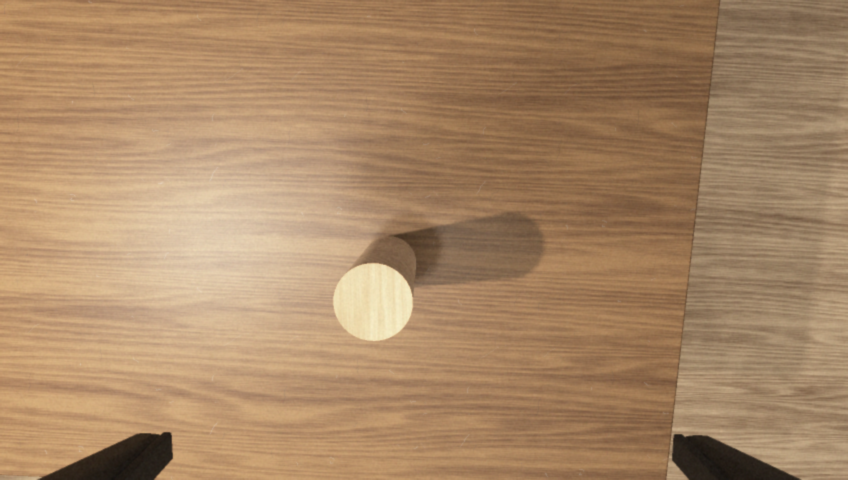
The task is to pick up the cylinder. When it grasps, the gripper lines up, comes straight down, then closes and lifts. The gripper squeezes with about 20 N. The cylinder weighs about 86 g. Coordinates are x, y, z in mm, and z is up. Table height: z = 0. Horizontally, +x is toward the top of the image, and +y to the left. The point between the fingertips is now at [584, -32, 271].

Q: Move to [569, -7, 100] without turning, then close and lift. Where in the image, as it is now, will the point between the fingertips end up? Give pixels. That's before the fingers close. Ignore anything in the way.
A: [376, 306]

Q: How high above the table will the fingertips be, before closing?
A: 100 mm

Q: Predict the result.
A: It's held firmly, and lifts cleanly.

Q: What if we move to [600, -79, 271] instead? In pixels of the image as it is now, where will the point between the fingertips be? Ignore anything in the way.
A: [666, 367]

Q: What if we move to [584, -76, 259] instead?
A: [620, 417]

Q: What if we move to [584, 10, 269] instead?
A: [217, 442]
